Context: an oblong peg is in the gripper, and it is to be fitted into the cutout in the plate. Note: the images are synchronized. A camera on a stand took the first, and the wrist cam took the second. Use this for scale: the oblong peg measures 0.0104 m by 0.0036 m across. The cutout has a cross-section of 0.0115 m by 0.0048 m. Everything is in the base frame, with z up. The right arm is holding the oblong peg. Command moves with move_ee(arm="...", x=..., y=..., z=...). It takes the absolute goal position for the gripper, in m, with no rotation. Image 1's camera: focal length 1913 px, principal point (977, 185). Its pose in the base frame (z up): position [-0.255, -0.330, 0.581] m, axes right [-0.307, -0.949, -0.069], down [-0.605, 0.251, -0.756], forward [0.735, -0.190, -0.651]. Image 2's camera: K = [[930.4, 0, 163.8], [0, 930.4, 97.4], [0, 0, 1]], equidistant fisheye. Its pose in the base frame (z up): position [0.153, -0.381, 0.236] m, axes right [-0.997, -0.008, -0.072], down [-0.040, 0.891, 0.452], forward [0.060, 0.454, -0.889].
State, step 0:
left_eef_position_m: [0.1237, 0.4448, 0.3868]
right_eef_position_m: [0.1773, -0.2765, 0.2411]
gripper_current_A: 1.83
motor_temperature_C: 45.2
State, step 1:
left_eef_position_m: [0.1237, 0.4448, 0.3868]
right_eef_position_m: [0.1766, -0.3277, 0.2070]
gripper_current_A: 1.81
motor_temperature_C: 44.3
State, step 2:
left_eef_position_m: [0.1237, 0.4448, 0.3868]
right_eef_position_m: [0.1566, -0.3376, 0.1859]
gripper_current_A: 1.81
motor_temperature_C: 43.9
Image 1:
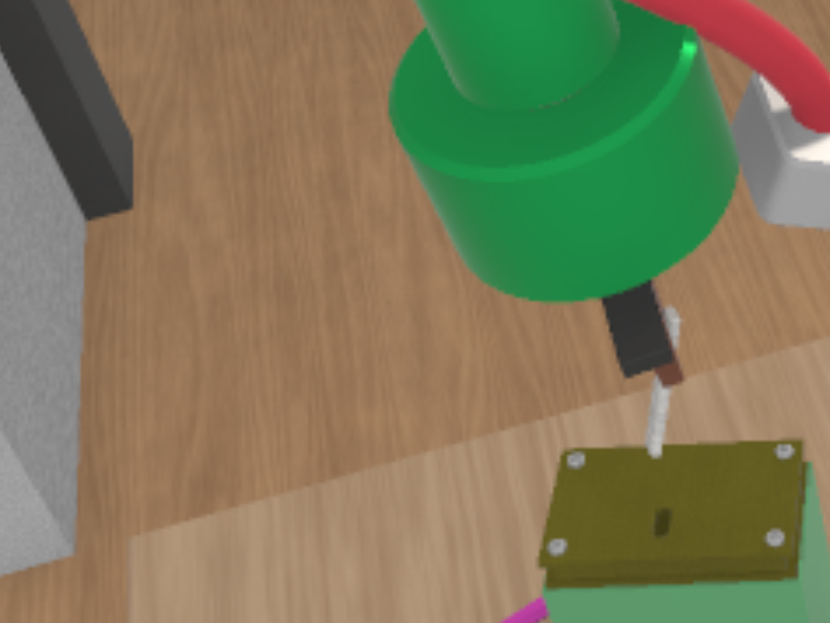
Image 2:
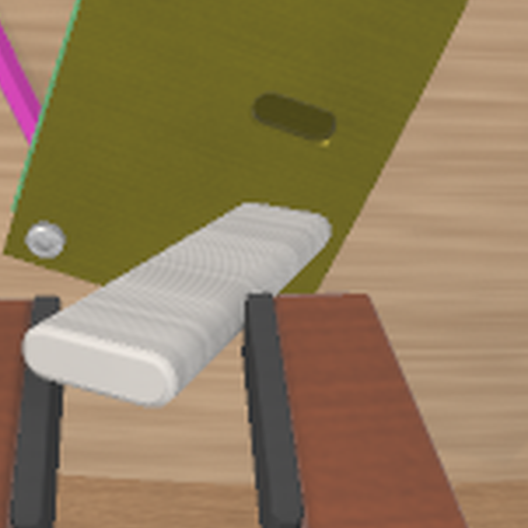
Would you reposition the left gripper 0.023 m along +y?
move_ee(arm="left", x=0.1237, y=0.4678, z=0.3868)
